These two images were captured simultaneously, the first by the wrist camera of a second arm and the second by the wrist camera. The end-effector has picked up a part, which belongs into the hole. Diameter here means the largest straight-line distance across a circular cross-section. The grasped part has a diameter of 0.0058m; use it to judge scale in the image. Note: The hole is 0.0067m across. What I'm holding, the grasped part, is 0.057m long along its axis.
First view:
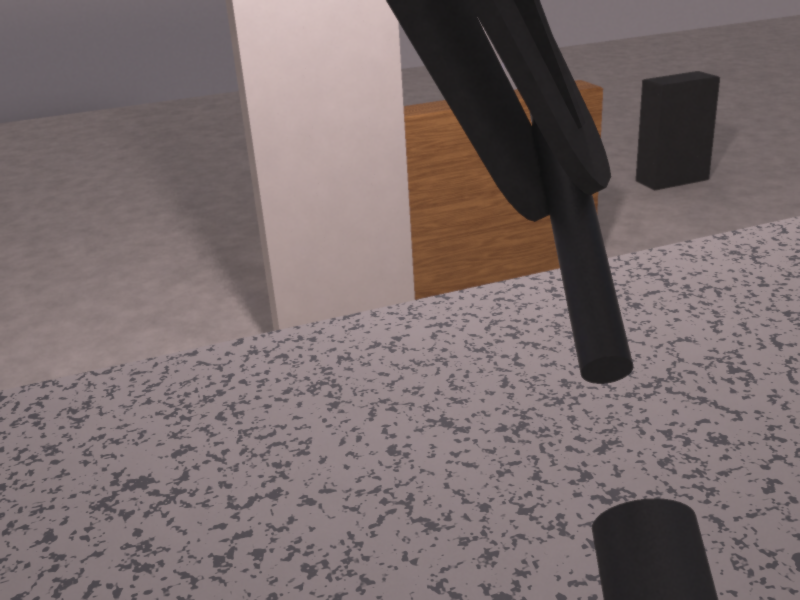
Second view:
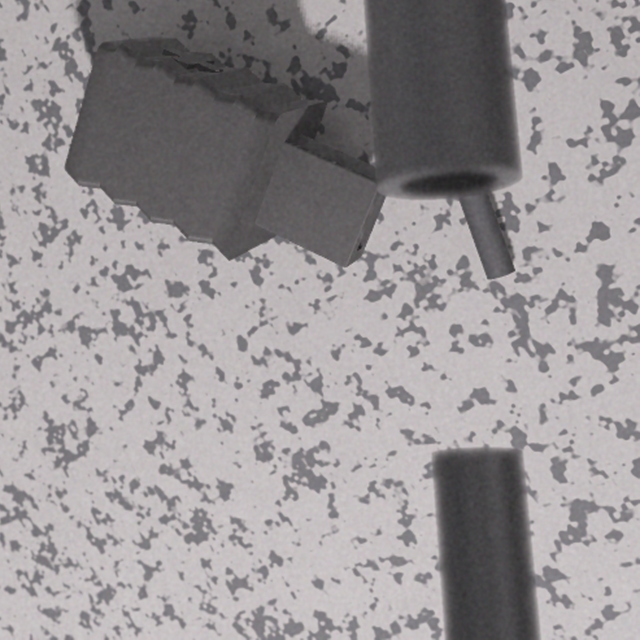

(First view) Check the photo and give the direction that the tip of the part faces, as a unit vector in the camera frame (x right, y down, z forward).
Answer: [0.04, 0.80, -0.60]
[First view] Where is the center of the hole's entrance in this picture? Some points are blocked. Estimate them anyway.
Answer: (643, 524)
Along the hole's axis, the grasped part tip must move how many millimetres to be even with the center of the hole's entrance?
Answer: 18.7 mm
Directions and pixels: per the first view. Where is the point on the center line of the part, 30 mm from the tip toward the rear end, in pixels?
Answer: (564, 176)
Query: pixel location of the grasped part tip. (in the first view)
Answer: (606, 370)
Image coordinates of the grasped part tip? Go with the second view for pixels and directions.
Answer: (476, 452)
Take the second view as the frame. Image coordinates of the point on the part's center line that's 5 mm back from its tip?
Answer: (483, 529)
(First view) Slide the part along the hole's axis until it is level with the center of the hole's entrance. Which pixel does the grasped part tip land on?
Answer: (639, 524)
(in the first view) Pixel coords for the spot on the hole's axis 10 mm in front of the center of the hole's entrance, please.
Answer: (624, 436)
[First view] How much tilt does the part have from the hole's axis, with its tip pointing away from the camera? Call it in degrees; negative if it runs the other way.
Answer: 7
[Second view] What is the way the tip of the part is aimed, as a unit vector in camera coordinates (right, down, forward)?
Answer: [0.01, -0.96, 0.29]
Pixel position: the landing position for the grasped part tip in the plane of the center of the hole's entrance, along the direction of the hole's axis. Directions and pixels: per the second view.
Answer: (453, 182)
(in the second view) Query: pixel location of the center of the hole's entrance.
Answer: (448, 183)
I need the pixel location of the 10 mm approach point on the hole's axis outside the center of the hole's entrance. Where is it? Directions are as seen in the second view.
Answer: (460, 324)
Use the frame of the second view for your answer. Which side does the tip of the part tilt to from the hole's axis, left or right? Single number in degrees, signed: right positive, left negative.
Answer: 0
